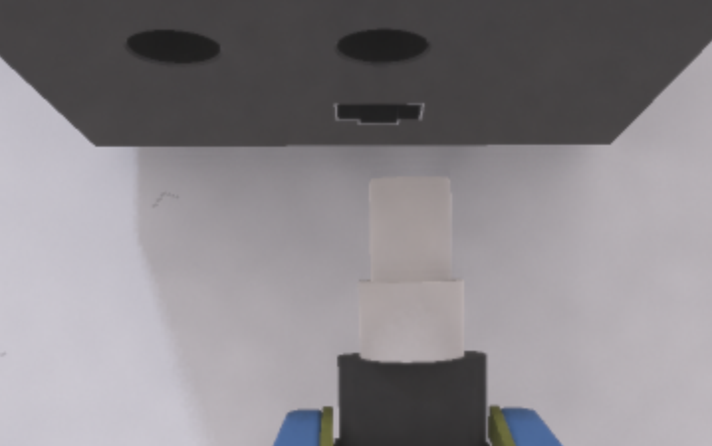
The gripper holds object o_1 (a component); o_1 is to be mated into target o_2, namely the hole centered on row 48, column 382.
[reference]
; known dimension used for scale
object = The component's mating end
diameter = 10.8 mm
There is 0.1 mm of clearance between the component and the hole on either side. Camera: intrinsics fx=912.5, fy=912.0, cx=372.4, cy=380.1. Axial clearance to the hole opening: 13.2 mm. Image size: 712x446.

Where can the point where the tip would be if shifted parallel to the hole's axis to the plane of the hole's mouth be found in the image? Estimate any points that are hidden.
(408, 80)
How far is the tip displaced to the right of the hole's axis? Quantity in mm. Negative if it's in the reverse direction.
3.3
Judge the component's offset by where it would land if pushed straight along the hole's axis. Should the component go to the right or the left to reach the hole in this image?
The left
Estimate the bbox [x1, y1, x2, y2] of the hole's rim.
[337, 30, 428, 65]
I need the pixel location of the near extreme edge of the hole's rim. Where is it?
(381, 30)
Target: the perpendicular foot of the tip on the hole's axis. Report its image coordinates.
(383, 157)
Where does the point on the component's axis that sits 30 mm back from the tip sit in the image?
(412, 402)
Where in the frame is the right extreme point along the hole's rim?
(428, 47)
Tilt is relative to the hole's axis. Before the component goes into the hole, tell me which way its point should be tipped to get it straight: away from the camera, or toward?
Away
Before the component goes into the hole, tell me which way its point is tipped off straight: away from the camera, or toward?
Toward
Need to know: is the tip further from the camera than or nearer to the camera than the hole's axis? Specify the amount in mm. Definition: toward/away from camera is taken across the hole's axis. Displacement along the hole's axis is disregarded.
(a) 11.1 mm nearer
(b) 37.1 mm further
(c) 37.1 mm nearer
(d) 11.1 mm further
d
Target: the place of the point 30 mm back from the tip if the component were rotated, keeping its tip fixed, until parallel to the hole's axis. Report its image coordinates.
(411, 406)
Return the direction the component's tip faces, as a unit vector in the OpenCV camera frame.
[-0.02, -0.99, -0.15]
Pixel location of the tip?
(409, 179)
